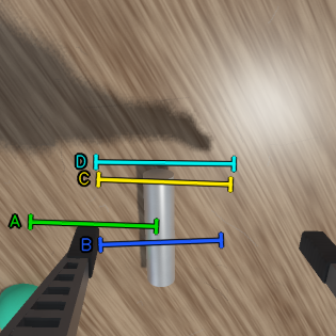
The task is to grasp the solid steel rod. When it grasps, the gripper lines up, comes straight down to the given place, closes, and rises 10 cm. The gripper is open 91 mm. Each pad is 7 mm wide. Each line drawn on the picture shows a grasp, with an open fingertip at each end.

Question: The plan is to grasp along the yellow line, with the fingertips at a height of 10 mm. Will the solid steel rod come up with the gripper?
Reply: Yes
